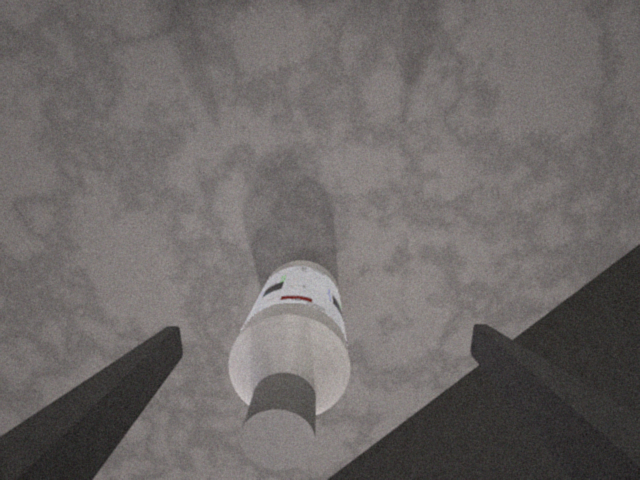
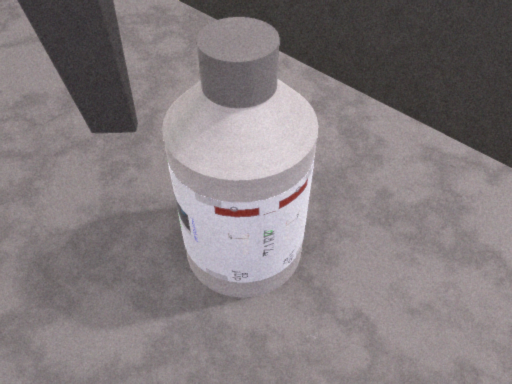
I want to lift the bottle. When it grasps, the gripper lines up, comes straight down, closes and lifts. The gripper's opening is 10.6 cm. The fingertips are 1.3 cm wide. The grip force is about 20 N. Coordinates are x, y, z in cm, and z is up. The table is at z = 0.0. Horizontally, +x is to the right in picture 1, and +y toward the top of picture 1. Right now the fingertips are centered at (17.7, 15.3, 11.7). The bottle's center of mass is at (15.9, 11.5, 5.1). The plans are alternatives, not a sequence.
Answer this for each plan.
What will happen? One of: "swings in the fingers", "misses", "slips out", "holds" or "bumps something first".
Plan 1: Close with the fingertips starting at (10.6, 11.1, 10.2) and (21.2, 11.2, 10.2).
holds
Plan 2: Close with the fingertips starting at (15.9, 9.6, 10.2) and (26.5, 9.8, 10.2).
bumps something first
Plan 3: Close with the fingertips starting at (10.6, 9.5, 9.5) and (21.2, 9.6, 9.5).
slips out
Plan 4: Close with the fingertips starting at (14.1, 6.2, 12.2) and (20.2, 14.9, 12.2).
slips out
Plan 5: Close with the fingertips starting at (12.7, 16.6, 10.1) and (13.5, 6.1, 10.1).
misses
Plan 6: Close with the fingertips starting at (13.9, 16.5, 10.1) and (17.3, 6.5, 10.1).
holds
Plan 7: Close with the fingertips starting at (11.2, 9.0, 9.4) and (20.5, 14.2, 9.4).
holds
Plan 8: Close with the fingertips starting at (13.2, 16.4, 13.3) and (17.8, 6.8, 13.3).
misses
